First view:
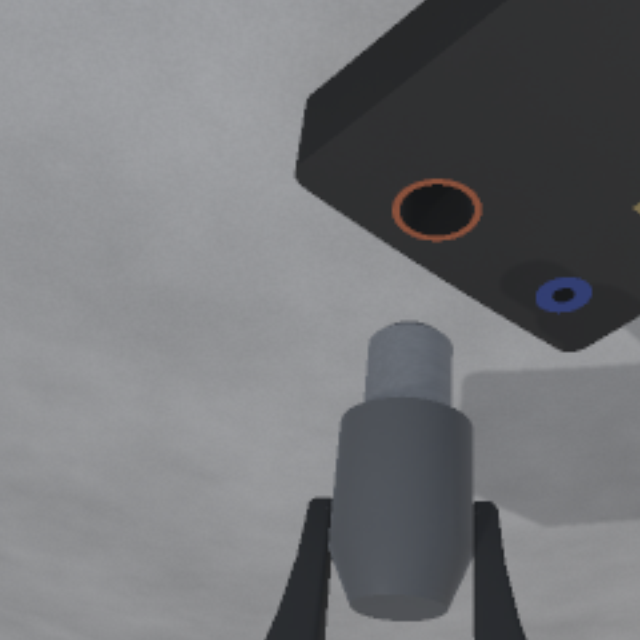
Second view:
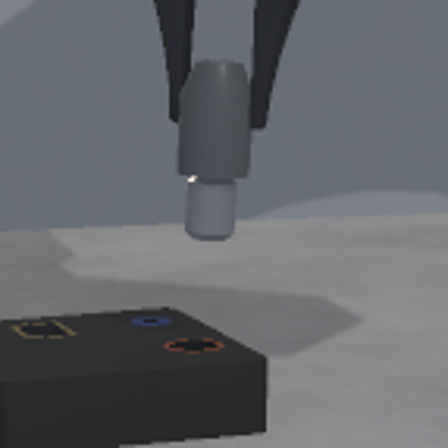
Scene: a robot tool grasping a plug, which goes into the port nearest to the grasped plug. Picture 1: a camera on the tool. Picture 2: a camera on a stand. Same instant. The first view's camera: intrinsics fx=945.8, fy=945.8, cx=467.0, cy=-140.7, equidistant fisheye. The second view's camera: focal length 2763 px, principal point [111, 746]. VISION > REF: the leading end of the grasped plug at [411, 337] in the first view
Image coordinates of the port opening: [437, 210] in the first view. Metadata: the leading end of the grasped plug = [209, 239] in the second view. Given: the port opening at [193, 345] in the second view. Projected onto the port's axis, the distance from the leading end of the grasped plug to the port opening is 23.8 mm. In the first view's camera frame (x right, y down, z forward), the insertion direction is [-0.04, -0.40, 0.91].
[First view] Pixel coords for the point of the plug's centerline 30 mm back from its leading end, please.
[401, 547]
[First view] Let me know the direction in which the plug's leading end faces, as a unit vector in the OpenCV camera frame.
[0.00, -0.46, 0.89]
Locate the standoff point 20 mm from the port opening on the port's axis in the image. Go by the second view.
[193, 255]
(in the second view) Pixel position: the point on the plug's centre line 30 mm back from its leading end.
[217, 99]
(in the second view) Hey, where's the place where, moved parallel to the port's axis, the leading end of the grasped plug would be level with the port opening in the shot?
[209, 346]
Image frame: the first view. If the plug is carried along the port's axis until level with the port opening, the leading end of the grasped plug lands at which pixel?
[411, 210]
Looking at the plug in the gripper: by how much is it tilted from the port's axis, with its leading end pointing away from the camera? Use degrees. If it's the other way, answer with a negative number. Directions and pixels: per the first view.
-3
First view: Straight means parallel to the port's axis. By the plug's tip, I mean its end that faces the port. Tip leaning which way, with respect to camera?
Toward the camera.
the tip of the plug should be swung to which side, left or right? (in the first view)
left
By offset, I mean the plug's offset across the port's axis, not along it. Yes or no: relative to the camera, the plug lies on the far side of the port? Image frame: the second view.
No
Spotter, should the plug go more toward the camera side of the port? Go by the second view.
No
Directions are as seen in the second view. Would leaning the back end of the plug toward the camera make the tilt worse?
No
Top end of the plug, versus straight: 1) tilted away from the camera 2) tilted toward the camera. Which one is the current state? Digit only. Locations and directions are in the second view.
1
